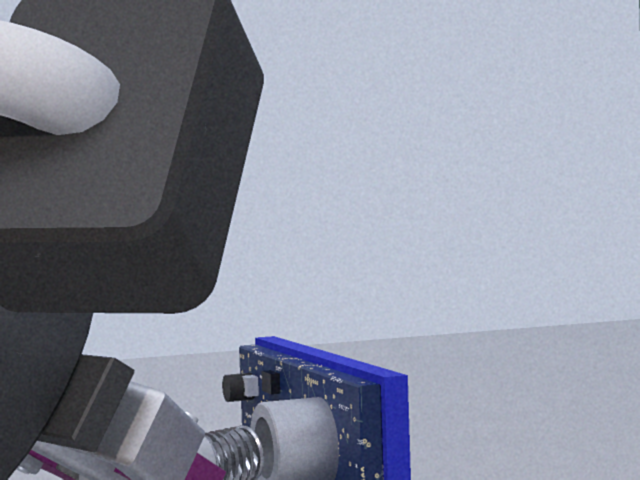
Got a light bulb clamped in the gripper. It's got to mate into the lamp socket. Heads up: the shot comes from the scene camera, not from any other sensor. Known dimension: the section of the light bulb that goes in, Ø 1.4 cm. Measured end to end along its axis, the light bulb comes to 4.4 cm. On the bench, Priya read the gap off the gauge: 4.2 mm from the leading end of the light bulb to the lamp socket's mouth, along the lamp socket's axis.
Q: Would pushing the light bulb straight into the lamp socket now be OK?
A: Not yet. Swing the light bulb's tail end 5° up in the image and 17° away from the camera, pivoting on its leading end. Shift the light bulb 1 mm up in the image and 1 mm away from the camera. Then slide it straight in.

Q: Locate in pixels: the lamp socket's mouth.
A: (263, 447)

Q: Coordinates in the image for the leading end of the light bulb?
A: (248, 453)

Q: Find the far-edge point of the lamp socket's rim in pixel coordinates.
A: (254, 448)

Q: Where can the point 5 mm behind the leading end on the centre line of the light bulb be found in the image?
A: (231, 457)

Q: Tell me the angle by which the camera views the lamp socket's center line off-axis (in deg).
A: 72

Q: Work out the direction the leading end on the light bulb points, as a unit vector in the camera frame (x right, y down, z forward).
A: [0.78, -0.08, 0.62]

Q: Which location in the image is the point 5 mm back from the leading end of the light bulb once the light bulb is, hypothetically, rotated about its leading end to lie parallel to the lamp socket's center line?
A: (228, 455)

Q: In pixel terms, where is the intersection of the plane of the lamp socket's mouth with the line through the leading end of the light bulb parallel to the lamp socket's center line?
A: (265, 451)
